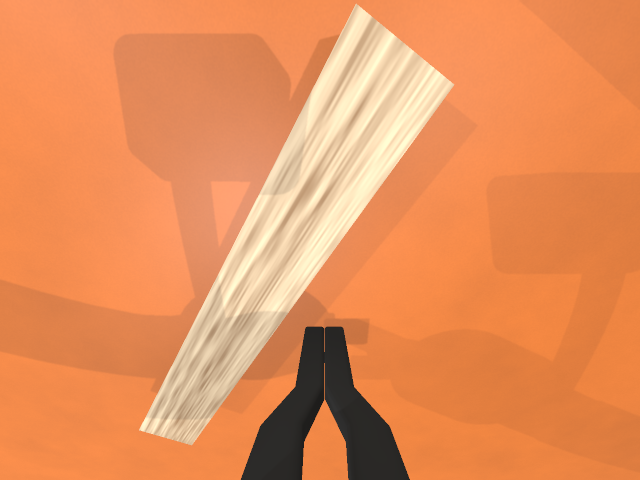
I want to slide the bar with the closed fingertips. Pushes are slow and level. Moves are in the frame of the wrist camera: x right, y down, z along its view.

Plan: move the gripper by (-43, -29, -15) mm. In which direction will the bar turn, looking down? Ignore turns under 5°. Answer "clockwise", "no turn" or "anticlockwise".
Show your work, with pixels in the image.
The push goes from (324, 334) to (224, 278).
In the image, it goes mostly left.
The center of mass is at (245, 302).
The push's line passes above the center of mass.
Pushing left, above the center of mass, turns it counterclockwise.
Answer: anticlockwise

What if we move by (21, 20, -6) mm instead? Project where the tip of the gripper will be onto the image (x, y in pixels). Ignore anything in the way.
(369, 383)
